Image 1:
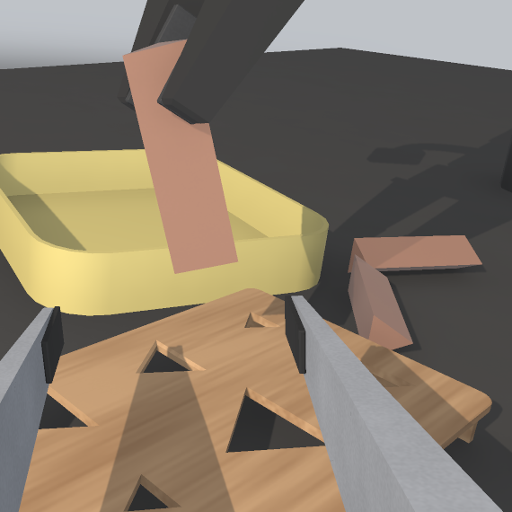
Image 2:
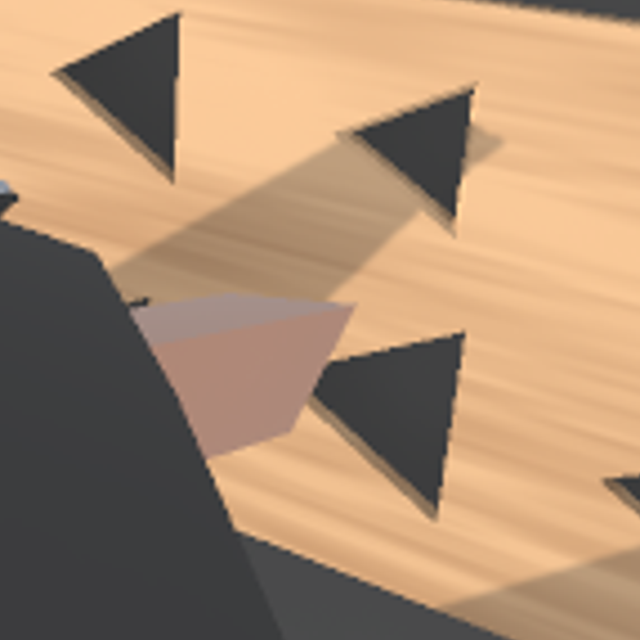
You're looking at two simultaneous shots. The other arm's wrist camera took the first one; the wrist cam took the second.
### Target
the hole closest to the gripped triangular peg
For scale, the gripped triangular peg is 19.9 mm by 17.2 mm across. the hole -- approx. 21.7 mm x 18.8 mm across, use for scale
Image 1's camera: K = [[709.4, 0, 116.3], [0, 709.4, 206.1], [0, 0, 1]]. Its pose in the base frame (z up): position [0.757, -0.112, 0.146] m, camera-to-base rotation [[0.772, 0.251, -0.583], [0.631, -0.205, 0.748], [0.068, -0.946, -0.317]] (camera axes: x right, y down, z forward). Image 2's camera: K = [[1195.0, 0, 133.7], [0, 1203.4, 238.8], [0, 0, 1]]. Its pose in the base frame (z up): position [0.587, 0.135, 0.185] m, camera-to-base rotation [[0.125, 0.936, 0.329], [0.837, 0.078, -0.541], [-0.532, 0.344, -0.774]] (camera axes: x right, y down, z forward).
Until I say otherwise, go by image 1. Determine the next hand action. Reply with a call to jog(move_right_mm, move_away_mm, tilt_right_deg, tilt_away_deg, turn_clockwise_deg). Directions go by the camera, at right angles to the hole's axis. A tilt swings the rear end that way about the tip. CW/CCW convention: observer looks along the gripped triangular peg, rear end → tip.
jog(-9.4, 9.0, 18, 0, -16)
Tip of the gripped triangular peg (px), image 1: (205, 261)
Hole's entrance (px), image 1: (166, 360)
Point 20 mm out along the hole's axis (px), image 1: (171, 308)
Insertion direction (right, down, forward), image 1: [-0.07, 0.95, 0.32]
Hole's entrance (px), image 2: (421, 152)
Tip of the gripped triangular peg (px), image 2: (289, 343)
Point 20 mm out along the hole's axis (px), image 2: (370, 194)
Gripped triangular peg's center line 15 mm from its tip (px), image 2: (217, 360)
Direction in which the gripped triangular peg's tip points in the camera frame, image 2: [0.67, -0.07, 0.74]
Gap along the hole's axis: 42.5 mm
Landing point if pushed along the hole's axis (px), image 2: (407, 230)
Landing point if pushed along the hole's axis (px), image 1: (192, 377)
